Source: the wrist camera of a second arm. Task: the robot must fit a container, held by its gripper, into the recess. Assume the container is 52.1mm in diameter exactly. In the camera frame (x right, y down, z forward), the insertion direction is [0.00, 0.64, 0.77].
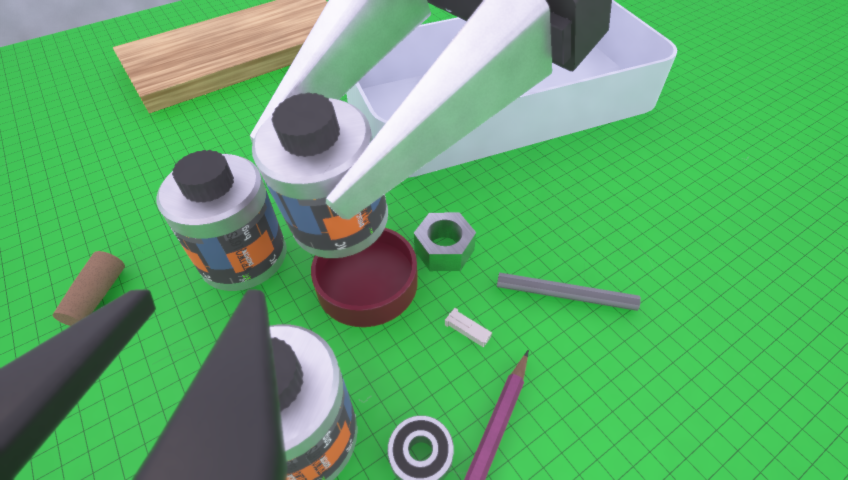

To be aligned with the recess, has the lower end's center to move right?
Yes
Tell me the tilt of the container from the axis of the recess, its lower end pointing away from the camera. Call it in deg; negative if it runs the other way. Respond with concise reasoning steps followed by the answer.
If it were straight, the container would be seen about 43° from end-on
It's seen about 39° from end-on
Its back end leans 43 - 39 = 4° towards the camera, so its lower end points away from the camera
Final answer: 4
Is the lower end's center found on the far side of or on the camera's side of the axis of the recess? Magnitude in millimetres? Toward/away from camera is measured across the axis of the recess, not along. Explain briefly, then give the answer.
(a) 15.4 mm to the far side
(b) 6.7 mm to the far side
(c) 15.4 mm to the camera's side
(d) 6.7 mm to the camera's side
Lower end at (340, 218), recess at (364, 264)
Gap along the axis ≈ 23.6 mm
Pushed straight in, it lands at (346, 246)
Its miss has a component of 21.2 px away from the camera
Scale that way ≈ 1.38 px/mm
Offset = 21.2 / 1.38 = 15.4 mm
Final answer: a
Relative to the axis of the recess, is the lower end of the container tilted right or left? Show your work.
Lower end at (340, 218)
50 mm back along its center line: (317, 153)
If it were straight, that would be at (324, 146)
The difference has a component of 8.5 px left
At about 2.23 px/mm, that's 8.5 / 2.23 = 3.8 mm
Its back end leans asin(3.8 / 50) = 4° that way, so its lower end points right
Final answer: Right
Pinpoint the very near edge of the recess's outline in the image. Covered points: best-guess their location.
(372, 304)
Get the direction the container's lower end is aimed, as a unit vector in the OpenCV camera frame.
[0.06, 0.56, 0.83]
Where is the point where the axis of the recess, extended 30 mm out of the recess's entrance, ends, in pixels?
(357, 229)
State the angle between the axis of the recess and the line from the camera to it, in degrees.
37°
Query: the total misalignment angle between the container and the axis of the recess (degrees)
6°
